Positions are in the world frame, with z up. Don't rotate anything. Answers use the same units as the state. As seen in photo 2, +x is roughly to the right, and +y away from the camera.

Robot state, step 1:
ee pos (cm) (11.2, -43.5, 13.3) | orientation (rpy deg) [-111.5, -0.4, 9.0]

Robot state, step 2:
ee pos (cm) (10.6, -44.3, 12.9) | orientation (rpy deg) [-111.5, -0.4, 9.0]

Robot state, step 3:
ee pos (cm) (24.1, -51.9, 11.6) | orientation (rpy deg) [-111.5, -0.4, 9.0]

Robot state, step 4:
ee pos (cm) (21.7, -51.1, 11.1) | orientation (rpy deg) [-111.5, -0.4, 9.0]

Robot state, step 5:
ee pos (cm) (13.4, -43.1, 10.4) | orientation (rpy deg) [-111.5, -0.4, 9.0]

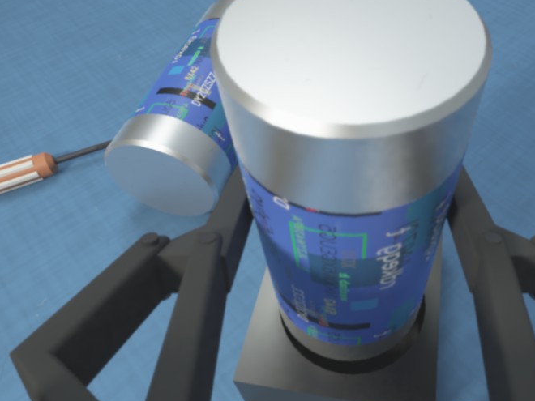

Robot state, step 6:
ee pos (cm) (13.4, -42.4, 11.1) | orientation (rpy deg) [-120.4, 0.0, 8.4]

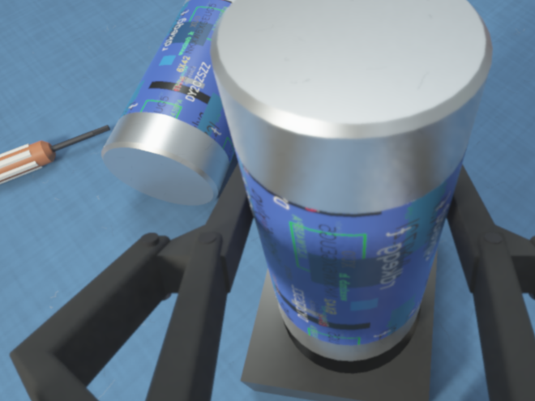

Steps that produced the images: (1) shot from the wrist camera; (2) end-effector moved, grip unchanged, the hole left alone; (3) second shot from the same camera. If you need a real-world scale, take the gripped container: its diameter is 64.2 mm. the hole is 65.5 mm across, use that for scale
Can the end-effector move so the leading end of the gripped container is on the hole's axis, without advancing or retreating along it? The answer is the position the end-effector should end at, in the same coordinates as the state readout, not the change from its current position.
(13.5, -42.5, 11.1)
